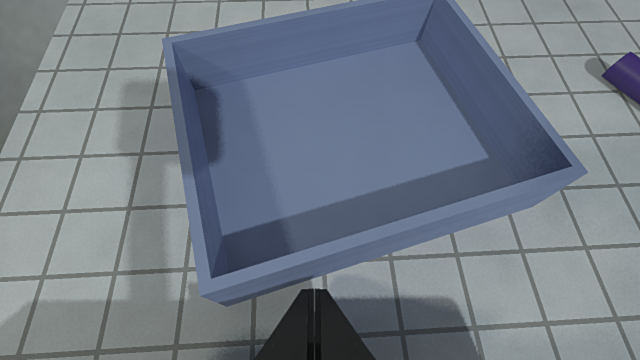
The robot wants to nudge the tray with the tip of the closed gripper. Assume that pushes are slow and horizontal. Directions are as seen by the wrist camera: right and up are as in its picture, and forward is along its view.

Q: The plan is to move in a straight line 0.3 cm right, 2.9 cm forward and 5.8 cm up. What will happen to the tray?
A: It slides, and turns clockwise by about 10° (seen from above).

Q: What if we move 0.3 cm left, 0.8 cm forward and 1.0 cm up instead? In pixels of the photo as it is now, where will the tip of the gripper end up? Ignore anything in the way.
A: (306, 272)
